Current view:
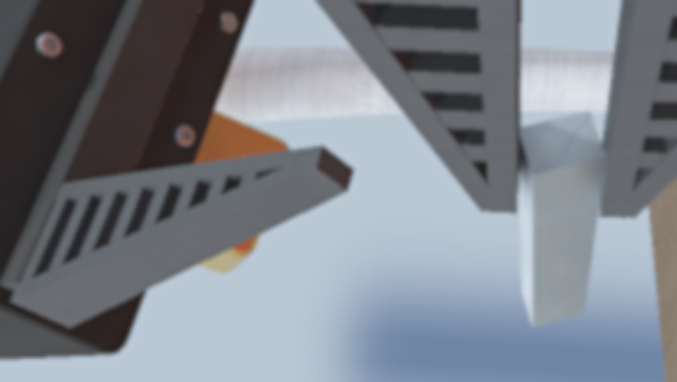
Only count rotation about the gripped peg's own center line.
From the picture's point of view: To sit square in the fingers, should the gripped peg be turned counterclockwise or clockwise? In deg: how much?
18° clockwise
